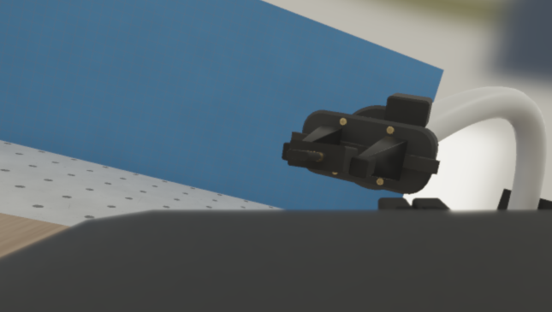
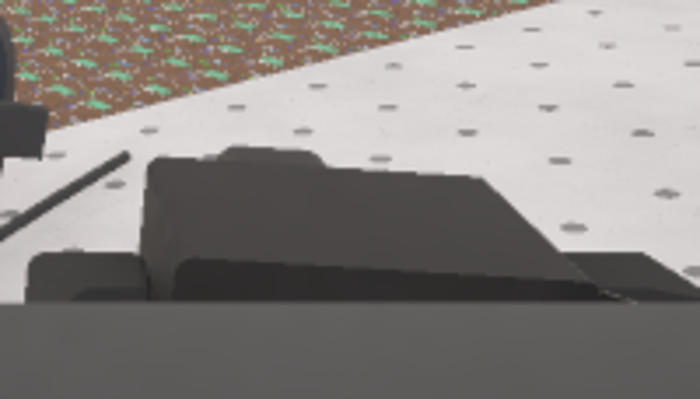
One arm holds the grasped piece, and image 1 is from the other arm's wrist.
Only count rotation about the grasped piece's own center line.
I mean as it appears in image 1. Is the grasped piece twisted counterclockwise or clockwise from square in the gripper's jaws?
Counterclockwise

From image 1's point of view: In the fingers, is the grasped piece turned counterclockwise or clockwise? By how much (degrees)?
Counterclockwise, 4 degrees

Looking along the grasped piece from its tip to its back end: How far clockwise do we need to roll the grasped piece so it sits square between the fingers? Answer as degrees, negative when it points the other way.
+4
